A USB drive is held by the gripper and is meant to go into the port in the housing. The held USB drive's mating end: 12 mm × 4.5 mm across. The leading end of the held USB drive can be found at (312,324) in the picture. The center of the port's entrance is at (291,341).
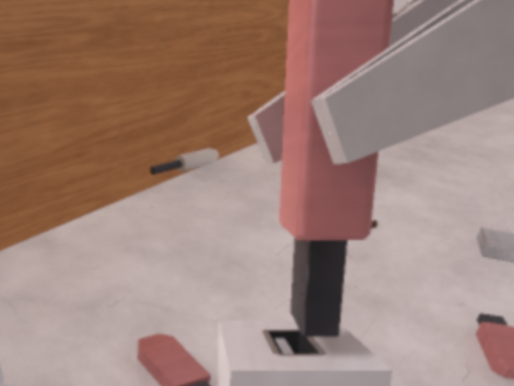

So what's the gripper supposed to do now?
Tilt the USB drive's tail end 2° farther from the camera, pivoting on its tip. Shift the USB drive 2.7 mm left and 1.4 mm farther from the camera. Then push it straight in.

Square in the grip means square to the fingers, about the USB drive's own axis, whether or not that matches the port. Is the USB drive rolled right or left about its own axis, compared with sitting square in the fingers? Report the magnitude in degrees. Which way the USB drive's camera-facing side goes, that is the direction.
13° left
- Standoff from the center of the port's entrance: 2.8 mm
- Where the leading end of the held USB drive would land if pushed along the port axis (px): (311,345)
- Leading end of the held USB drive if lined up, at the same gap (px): (292,321)
